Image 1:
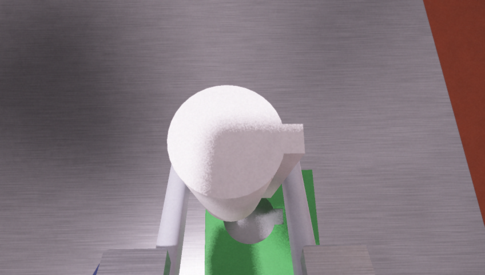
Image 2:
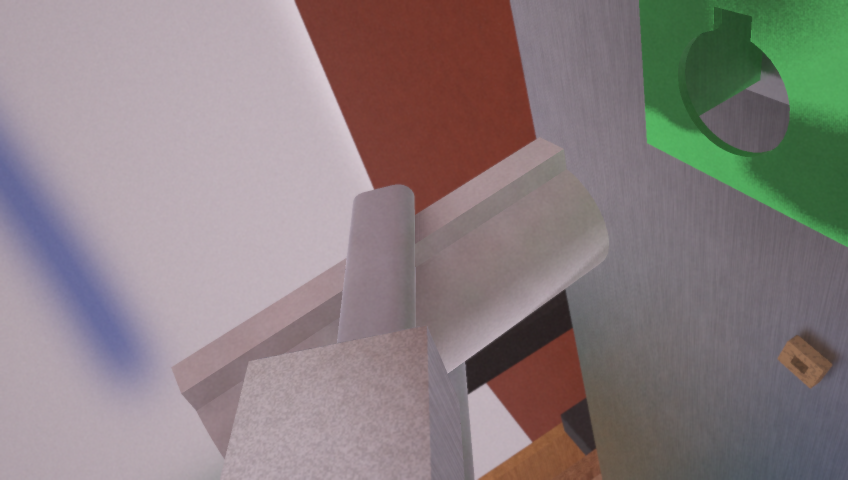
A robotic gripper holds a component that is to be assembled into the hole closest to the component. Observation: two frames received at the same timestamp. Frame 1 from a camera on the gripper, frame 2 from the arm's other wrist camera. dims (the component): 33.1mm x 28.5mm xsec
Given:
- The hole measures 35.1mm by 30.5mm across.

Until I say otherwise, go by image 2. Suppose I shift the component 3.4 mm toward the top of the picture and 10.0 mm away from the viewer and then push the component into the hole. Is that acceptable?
Not yet. That move goes the wrong way. Swing the component's tail end 3° toward the top of the picture and 5° away from the viewer, pivoting on its tip. Move the component 3.4 mm toward the top of the picture and 10.0 mm toward the viewer. Then slide it straight in.

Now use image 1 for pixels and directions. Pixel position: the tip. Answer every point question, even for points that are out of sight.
(230, 190)

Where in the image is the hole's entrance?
(249, 216)

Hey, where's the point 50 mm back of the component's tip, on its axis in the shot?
(228, 168)

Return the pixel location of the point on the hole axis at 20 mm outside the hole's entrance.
(249, 210)

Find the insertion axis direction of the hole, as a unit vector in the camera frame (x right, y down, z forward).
[0.00, 0.38, 0.92]

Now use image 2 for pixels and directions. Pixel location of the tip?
(562, 211)

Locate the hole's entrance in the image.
(729, 96)

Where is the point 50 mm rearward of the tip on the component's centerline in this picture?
(378, 335)

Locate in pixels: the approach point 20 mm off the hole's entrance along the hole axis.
(659, 136)

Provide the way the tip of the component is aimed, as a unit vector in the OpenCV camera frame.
[0.81, -0.52, 0.27]

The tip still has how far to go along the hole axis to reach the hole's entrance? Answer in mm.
44.0 mm

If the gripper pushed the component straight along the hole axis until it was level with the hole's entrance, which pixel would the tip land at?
(710, 123)

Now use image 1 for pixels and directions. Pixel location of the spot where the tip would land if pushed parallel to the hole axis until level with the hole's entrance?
(233, 208)
